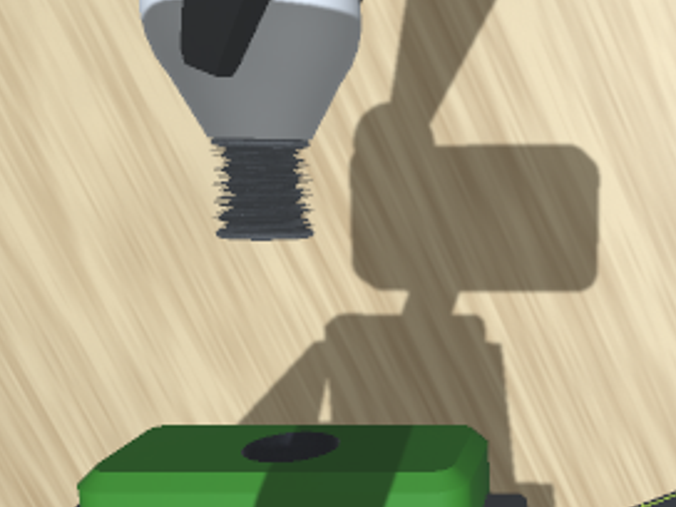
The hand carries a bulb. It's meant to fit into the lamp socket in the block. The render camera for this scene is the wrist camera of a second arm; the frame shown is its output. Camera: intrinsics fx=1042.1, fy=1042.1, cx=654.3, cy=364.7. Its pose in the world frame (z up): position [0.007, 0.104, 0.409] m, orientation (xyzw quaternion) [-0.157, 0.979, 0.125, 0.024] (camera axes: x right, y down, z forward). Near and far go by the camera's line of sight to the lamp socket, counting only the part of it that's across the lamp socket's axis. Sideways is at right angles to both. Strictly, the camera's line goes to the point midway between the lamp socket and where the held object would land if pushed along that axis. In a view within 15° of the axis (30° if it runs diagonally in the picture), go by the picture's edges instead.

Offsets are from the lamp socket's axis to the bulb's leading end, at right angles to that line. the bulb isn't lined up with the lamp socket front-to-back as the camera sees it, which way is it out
forward, toward the camera
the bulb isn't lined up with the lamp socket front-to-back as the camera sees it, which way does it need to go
back, away from the camera
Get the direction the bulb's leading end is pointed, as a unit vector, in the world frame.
[-0.29, 0.96, 0.04]
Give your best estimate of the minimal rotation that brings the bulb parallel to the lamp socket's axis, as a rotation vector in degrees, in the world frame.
[-3, -1, 1]
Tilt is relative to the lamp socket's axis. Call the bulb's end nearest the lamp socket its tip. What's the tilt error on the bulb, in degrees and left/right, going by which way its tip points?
2° left
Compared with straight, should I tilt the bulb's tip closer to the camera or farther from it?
Farther from the camera.
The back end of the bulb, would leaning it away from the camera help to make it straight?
No
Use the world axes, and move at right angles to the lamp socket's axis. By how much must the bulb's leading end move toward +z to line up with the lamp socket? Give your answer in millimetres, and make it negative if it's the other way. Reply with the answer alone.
-2
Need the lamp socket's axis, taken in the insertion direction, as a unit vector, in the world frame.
[-0.30, 0.95, -0.02]
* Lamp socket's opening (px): (291, 446)
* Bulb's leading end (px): (265, 236)
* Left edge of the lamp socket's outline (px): (241, 452)
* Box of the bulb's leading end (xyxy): [216, 233, 313, 240]
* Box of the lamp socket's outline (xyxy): [241, 431, 339, 462]
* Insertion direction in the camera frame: [0.00, 0.97, 0.26]
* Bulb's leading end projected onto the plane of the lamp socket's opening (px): (286, 451)
